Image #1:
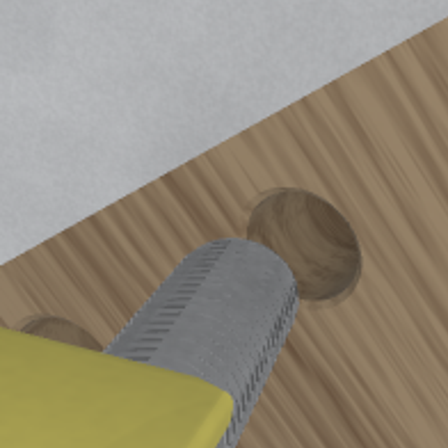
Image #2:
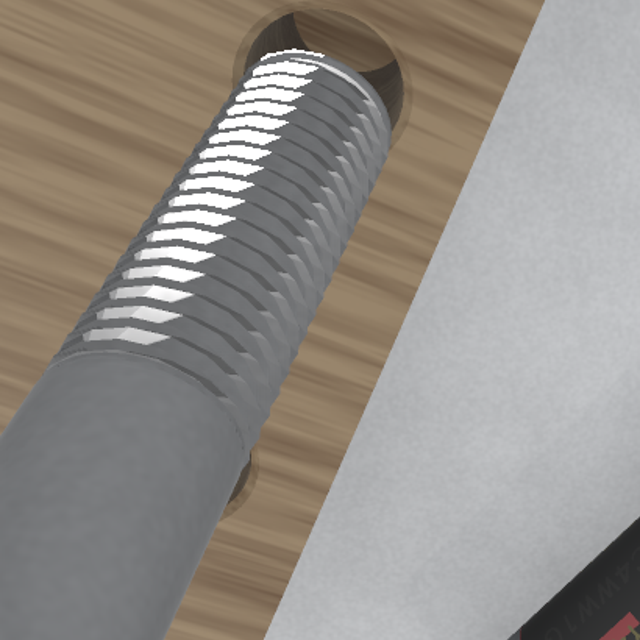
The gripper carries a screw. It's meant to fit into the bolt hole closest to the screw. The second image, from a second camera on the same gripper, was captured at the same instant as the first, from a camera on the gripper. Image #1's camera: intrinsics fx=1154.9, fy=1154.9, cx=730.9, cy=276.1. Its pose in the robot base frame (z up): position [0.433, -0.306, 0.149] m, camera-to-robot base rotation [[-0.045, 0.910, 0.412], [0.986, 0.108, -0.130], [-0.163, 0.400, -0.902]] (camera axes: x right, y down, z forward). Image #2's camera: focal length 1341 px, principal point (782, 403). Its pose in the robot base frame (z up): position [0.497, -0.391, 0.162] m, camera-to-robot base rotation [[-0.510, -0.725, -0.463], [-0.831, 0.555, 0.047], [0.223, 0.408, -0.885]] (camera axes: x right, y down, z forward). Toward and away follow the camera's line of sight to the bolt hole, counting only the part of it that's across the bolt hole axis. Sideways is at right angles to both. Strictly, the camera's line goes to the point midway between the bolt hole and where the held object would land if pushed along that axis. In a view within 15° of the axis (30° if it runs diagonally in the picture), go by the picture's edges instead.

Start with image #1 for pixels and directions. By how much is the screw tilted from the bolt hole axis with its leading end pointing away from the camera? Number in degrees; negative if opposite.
21

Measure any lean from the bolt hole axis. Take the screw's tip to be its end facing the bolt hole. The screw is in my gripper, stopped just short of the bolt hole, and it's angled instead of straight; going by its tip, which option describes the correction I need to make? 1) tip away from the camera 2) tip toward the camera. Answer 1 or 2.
2

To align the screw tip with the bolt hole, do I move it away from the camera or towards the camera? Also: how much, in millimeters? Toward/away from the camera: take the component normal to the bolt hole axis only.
0 mm

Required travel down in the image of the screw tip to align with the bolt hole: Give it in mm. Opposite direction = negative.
0
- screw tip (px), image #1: (237, 293)
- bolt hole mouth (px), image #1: (298, 250)
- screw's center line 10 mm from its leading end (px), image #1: (215, 327)
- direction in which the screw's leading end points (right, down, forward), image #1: [-0.20, -0.30, 0.93]
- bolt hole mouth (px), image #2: (324, 89)
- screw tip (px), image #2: (316, 118)
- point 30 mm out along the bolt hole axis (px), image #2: (286, 183)
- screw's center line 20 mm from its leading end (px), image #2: (229, 272)
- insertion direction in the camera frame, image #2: [-0.22, -0.41, 0.89]
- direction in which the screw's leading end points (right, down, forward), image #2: [0.02, -0.66, 0.75]
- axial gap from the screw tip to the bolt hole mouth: 12 mm
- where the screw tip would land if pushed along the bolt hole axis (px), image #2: (327, 87)
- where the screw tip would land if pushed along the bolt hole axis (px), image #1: (296, 249)

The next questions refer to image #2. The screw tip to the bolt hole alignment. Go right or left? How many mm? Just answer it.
0 mm
